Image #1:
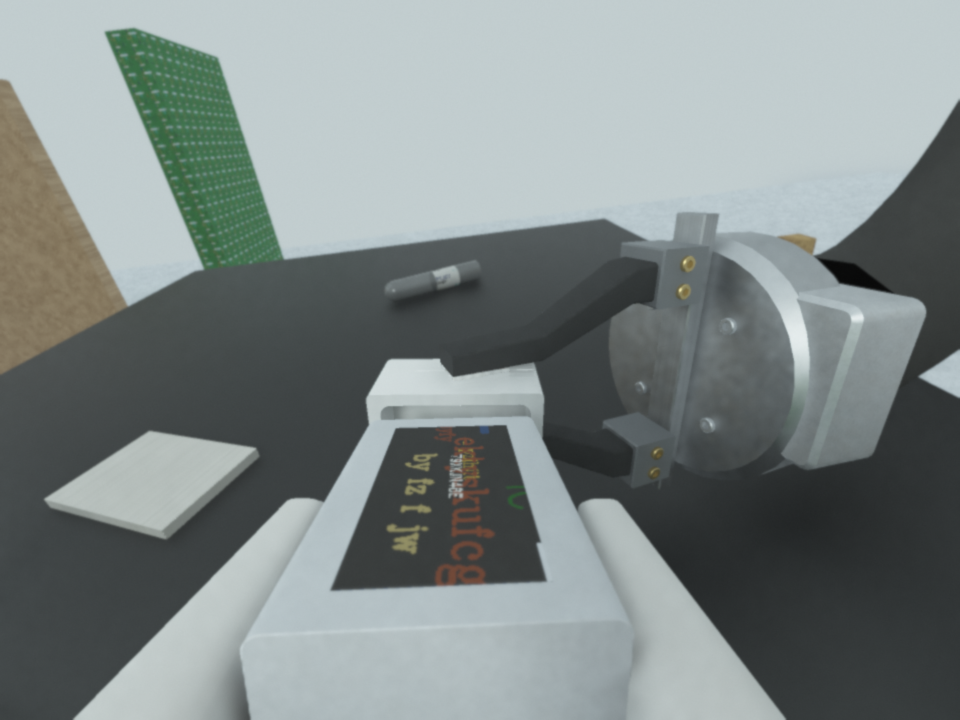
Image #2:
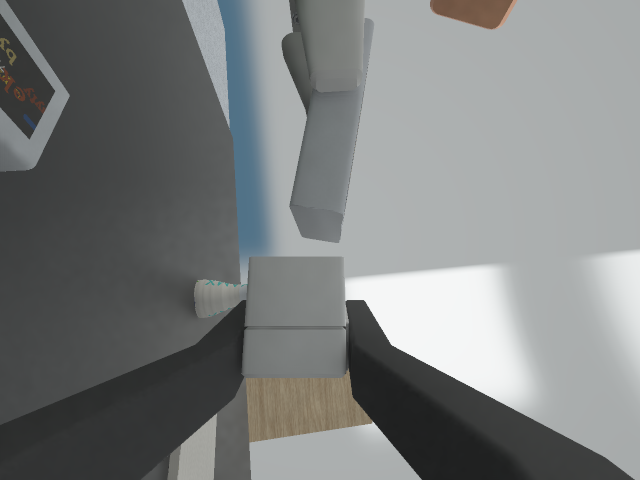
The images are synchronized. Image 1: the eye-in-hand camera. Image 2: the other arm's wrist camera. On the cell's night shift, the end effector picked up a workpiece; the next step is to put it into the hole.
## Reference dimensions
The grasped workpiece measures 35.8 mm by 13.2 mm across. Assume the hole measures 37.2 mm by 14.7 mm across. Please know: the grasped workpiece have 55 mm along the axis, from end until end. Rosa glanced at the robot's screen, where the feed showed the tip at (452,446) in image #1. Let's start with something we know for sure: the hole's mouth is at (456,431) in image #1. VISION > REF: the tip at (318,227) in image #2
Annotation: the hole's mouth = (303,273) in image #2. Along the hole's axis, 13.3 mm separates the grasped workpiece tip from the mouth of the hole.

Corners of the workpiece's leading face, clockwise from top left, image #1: (367,420), (534,415), (533,472), (371,477)
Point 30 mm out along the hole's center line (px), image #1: (445,515)
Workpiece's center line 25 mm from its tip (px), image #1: (449,509)
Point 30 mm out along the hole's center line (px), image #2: (305,175)
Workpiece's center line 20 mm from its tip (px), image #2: (330,164)
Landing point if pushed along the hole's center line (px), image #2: (318,273)
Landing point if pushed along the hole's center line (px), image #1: (456,416)
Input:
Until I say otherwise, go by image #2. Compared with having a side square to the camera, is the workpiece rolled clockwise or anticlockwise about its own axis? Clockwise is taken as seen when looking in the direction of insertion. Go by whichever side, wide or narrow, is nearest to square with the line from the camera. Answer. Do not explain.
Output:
Clockwise
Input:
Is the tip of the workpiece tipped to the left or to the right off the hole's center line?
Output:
Left
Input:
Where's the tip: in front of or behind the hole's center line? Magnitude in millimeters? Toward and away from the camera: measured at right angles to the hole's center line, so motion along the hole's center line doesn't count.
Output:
In front, 0.4 mm
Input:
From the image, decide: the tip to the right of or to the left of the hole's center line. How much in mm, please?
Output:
Right, 4.1 mm
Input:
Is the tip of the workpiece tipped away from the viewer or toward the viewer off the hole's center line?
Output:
Away
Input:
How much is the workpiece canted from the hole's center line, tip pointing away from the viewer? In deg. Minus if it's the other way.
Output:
4
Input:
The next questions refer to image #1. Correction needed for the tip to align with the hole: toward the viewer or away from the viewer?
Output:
Away
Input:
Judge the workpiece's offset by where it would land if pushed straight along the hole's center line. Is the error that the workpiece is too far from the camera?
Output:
No
